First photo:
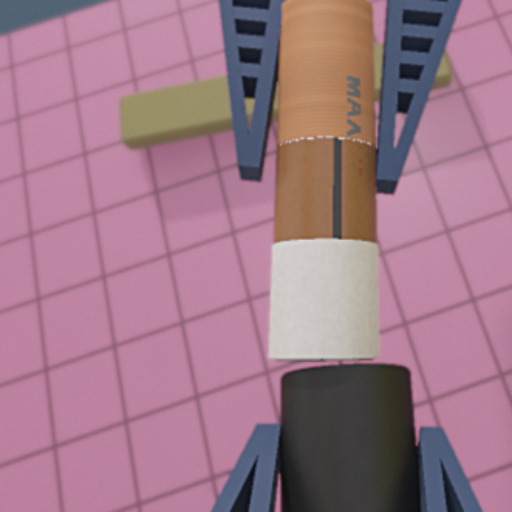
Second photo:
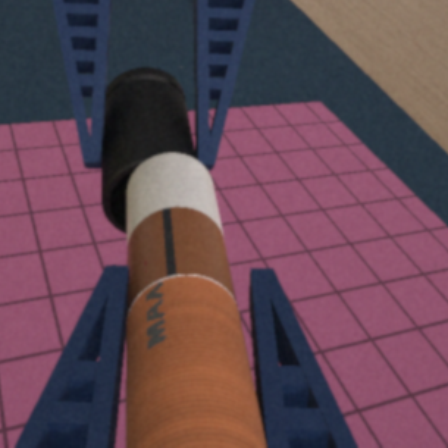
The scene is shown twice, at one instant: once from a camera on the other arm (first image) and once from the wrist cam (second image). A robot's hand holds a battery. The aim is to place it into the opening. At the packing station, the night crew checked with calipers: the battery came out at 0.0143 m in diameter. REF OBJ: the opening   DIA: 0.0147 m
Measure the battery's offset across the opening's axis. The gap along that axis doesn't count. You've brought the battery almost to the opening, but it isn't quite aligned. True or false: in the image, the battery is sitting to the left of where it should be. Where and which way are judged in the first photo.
True

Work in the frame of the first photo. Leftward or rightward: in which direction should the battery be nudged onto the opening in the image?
Rightward

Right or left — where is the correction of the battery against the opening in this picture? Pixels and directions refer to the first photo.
Right

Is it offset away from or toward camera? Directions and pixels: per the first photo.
Toward

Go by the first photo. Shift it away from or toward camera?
Away

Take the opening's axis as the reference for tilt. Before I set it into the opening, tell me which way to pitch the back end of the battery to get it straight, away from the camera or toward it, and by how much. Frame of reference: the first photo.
Away from the camera by 9°

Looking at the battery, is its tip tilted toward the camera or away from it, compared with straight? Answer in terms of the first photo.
away

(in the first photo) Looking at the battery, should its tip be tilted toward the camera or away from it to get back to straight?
toward

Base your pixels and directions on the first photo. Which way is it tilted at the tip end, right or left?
left
